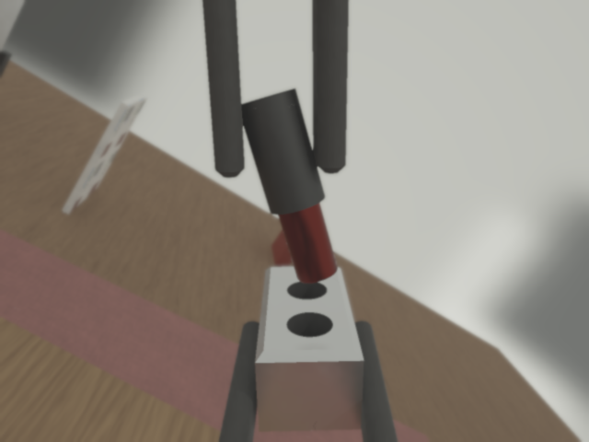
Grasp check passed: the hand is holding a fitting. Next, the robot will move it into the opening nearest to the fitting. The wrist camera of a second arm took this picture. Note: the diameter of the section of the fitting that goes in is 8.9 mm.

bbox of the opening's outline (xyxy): [286, 312, 333, 337]
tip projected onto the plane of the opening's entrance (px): (317, 322)
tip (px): (317, 273)

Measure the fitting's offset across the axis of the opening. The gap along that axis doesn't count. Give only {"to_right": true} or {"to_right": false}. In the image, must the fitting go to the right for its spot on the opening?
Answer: {"to_right": false}

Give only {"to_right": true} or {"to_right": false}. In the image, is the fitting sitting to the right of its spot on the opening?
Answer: {"to_right": true}
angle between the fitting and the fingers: 15°
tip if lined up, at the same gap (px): (309, 275)
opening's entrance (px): (309, 324)
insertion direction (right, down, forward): [0.02, 0.94, 0.33]

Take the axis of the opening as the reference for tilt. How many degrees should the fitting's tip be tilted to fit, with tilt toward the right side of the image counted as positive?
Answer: -15°

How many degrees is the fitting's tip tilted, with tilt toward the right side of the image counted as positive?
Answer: 15°

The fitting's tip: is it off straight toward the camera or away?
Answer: Toward, by 3°.
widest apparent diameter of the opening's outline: 46 px
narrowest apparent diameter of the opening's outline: 25 px
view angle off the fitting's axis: 68°
